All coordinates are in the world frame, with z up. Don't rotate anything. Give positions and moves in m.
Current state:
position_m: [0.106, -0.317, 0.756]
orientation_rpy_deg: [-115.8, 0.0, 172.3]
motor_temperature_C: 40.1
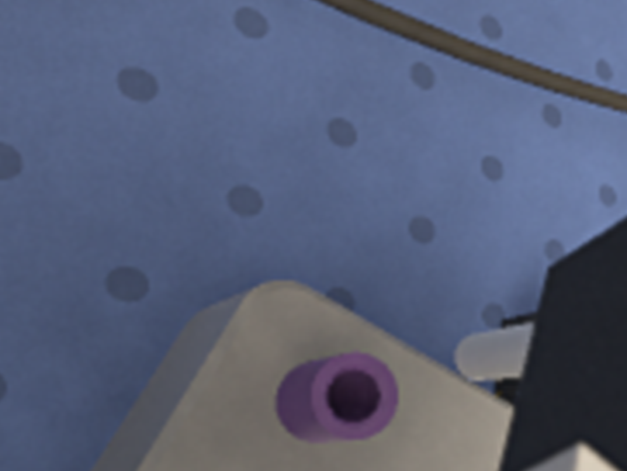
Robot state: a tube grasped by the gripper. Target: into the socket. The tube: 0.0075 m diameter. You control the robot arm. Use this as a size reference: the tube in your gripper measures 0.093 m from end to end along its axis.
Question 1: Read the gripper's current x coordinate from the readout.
0.106 m
